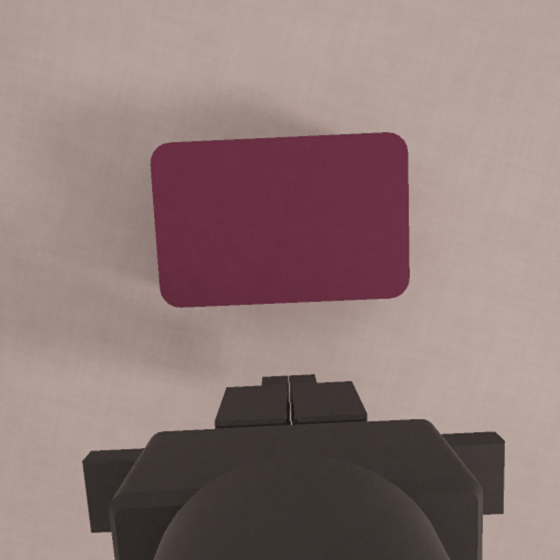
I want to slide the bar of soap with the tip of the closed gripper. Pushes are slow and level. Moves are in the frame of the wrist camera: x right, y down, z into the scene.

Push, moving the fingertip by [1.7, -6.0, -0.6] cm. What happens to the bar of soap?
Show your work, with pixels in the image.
The push goes from [290, 402] to [334, 253].
In the image, it goes mostly up.
The center of mass is at [281, 223].
The push's line passes right of the center of mass.
Pushing up, right of the center of mass, turns it counterclockwise.
Answer: It slides, and turns counterclockwise by about 15° (seen from above).

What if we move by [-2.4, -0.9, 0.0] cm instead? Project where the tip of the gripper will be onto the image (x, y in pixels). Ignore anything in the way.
[229, 380]

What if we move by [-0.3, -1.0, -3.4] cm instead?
[281, 403]
